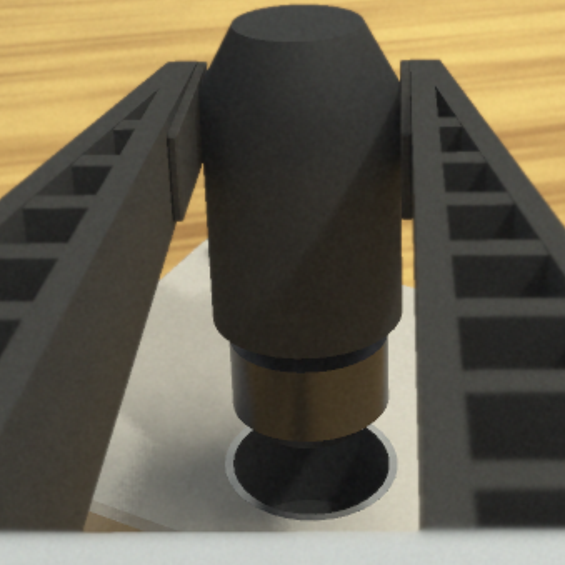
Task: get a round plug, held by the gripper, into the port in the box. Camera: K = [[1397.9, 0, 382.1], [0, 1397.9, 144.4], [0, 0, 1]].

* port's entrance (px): (311, 461)
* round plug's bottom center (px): (311, 417)
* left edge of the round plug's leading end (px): (257, 419)
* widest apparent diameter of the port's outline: 156 px
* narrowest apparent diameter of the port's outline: 101 px
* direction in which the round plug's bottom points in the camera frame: [0.01, 0.93, 0.37]
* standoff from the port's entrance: 7.6 mm
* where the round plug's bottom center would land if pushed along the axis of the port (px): (310, 469)
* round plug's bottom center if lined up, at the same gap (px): (312, 409)
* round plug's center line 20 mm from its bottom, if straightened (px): (314, 271)
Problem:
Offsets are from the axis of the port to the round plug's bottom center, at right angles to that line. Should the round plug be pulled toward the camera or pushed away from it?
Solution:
pushed
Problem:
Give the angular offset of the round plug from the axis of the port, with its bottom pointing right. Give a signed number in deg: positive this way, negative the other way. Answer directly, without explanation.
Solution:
3
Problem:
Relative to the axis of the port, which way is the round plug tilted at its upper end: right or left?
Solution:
left
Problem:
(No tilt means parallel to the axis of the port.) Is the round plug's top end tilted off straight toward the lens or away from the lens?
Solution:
Away from the lens, 5 degrees.
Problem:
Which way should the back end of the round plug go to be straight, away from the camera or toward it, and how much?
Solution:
Toward the camera, 5 degrees.
